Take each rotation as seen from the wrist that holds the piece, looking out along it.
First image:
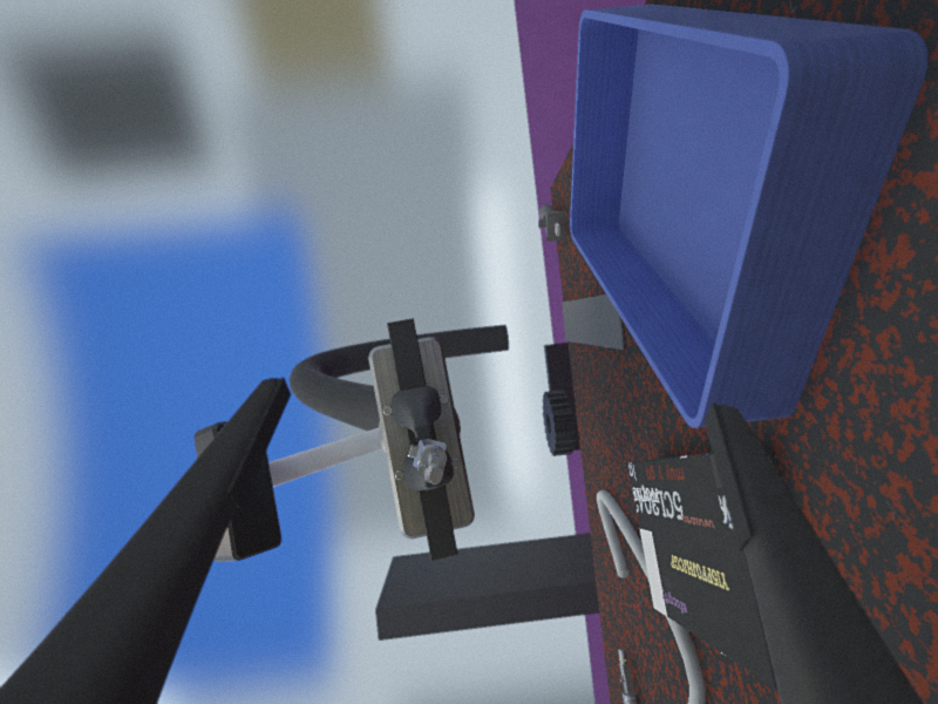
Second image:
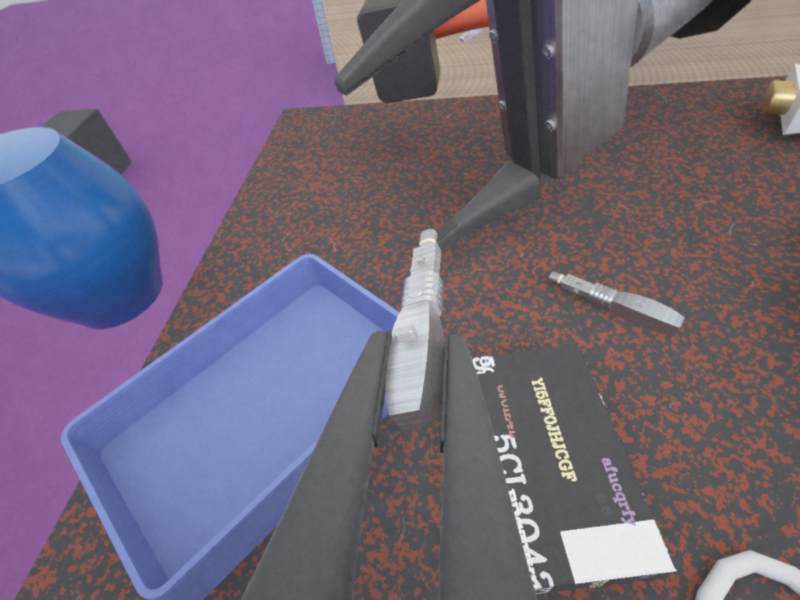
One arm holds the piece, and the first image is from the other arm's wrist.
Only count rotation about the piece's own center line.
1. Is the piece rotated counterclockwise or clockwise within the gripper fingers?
Counterclockwise
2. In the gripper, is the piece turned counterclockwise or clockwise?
Counterclockwise
